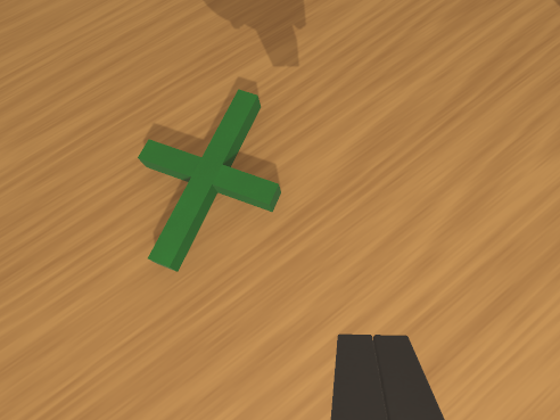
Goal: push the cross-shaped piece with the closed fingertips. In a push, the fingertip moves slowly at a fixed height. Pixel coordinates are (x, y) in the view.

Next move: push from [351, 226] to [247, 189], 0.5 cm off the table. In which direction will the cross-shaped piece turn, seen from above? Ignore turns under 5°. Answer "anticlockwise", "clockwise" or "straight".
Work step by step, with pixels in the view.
In the view, it goes mostly left.
The center of mass is at [209, 175].
The push's line passes through the center of mass.
Pushing left, through the center of mass, slides it with almost no turn.
Answer: straight
